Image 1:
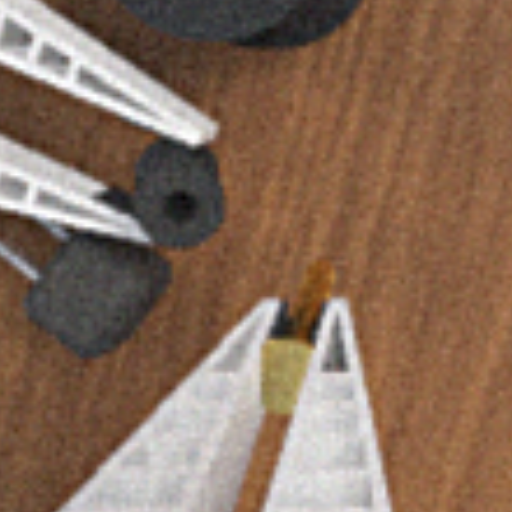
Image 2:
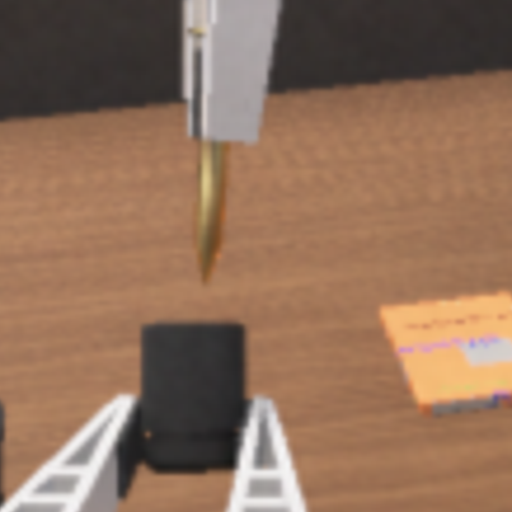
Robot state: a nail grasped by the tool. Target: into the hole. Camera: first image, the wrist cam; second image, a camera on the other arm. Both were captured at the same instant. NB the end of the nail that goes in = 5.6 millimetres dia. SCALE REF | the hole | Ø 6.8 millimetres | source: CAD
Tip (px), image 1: (325, 258)
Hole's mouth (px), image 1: (180, 207)
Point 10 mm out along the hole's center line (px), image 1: (181, 225)
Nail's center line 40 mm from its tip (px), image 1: (295, 354)
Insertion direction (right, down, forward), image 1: [-0.27, -0.29, 0.92]
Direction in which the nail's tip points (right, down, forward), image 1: [-0.01, -0.30, 0.95]
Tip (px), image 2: (205, 284)
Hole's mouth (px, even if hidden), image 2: (193, 325)
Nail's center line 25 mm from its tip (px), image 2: (214, 154)
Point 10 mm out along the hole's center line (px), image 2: (193, 265)
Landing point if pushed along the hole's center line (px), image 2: (205, 336)
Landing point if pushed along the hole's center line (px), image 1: (318, 240)
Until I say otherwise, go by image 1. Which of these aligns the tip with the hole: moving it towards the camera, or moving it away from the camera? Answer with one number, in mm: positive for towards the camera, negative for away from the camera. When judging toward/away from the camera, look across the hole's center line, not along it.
13.5
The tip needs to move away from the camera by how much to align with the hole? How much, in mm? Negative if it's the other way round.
-13.5
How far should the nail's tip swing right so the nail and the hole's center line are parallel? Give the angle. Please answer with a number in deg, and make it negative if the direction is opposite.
-14.7
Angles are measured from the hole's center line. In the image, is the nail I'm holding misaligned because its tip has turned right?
Yes
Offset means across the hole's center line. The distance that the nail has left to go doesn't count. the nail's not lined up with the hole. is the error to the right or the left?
to the right
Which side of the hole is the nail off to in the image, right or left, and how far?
Right, 24.1 mm
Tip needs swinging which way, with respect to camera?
Toward the camera.
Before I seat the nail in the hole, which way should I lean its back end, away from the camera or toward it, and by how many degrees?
Away from the camera, by 2.7 degrees.
